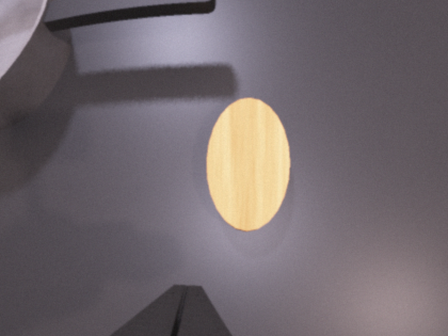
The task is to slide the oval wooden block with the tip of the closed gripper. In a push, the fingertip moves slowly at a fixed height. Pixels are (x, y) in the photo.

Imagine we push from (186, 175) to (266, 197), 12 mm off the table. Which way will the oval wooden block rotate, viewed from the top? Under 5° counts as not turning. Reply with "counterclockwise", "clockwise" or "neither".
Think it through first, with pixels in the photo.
In the photo, it goes mostly right.
The center of mass is at (247, 165).
The push's line passes below the center of mass.
Pushing right, below the center of mass, turns it counterclockwise.
Answer: counterclockwise
